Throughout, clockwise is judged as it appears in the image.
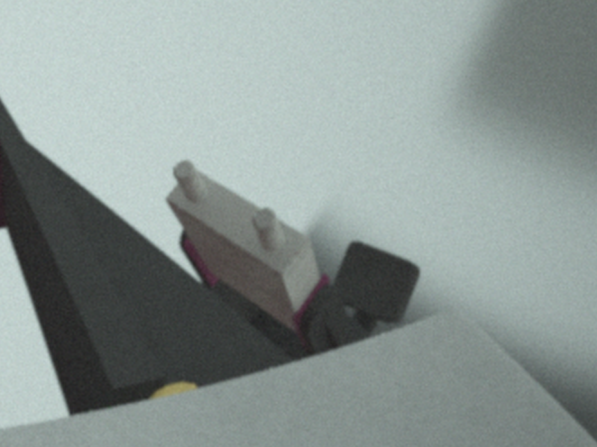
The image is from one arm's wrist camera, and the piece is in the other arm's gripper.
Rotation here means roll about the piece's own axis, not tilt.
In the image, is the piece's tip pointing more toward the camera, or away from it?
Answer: Toward
